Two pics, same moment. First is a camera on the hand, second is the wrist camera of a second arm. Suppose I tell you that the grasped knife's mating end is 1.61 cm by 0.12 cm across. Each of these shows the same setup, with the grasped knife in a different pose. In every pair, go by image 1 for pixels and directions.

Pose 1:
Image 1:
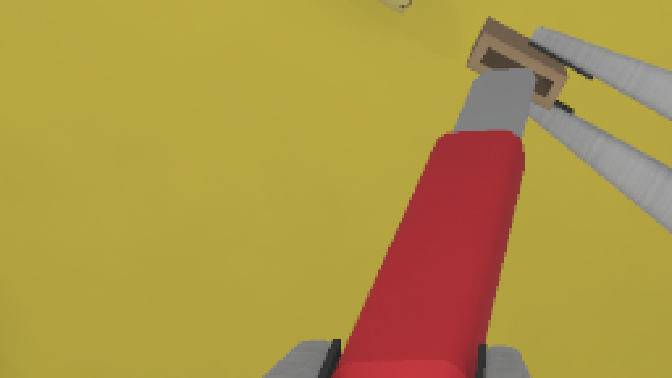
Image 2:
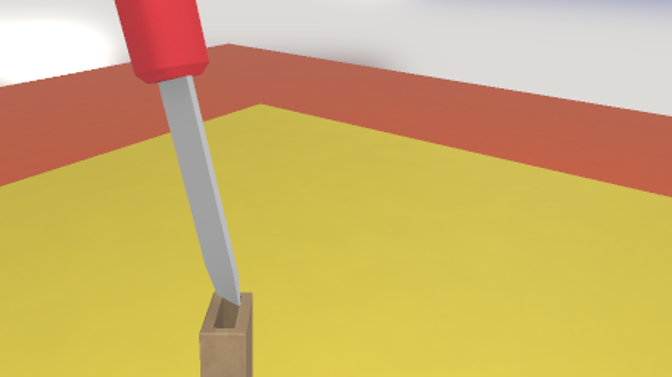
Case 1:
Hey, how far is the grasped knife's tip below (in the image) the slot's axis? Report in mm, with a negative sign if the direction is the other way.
-1.0
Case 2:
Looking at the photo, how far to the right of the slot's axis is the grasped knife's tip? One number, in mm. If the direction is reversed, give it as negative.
-2.2
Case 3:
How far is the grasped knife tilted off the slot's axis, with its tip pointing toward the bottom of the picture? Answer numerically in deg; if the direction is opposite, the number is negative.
-10
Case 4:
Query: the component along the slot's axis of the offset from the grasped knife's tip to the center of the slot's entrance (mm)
1.9

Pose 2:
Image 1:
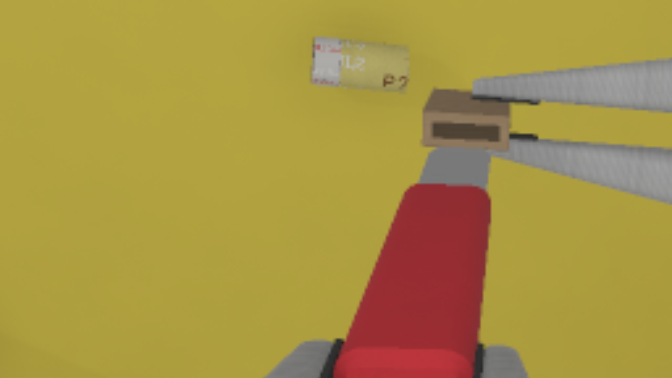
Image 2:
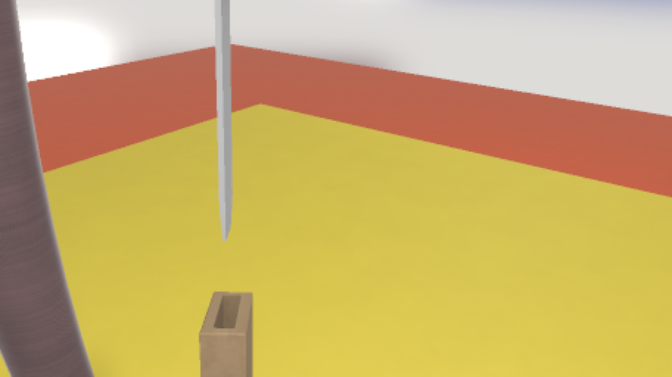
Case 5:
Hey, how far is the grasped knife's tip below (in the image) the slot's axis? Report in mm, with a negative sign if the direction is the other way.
0.0
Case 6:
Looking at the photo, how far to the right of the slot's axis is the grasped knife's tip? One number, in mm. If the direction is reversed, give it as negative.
0.0
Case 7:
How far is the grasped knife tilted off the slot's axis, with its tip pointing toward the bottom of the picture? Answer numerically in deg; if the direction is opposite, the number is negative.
0
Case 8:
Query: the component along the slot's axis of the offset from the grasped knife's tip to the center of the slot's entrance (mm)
19.7

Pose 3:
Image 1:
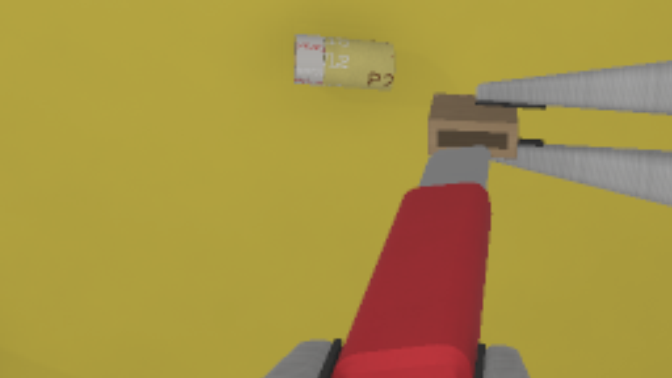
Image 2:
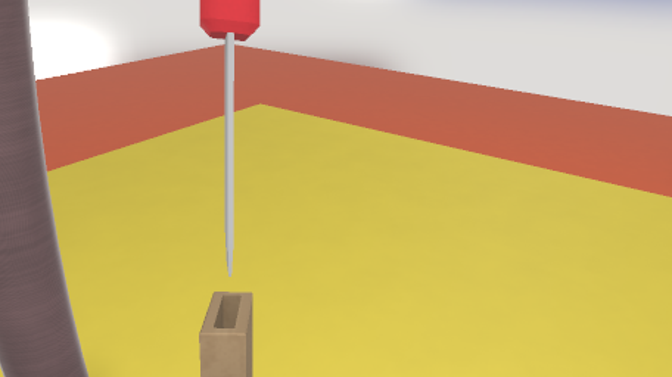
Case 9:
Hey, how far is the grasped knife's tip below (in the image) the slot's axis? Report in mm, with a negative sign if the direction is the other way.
-0.2
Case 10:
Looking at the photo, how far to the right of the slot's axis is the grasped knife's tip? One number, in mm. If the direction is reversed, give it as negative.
-2.9
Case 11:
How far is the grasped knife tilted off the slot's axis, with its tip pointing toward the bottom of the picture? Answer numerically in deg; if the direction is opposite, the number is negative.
+1
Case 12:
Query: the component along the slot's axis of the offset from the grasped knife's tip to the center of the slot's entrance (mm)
10.0
